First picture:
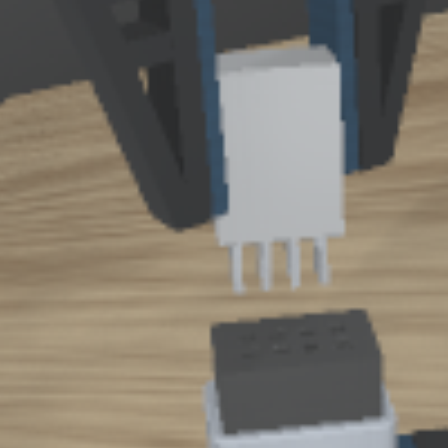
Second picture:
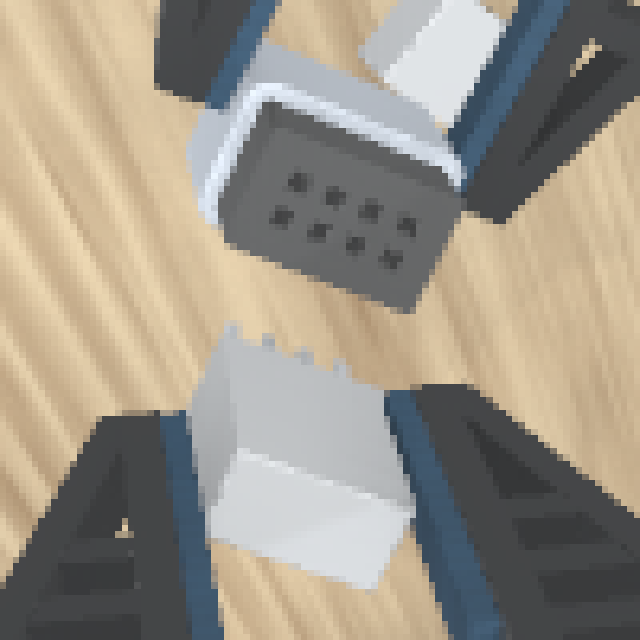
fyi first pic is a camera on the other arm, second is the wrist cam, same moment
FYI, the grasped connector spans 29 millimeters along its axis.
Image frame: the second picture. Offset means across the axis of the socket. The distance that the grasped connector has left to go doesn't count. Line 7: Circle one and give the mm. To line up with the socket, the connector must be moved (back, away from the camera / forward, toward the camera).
Forward, toward the camera, 10.6 mm
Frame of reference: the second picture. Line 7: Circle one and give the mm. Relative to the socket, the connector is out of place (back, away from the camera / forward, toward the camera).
Back, away from the camera, 10.6 mm
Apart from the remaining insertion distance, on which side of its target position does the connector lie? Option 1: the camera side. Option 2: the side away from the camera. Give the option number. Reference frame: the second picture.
2
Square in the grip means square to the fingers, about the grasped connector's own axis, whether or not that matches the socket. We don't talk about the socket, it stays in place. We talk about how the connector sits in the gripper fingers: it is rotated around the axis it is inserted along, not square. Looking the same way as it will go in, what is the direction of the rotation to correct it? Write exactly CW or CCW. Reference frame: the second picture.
CCW
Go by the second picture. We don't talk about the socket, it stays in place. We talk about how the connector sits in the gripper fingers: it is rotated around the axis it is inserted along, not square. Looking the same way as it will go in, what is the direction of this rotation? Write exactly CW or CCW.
CW
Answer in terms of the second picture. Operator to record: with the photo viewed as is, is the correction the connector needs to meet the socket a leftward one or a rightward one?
Rightward
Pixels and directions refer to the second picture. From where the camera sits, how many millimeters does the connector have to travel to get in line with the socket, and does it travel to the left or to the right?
9.6 mm, to the right
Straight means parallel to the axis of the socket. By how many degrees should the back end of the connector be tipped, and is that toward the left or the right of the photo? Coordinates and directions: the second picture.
2°, toward the right.
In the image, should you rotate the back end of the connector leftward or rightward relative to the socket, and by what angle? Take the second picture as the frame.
Rightward, 2°
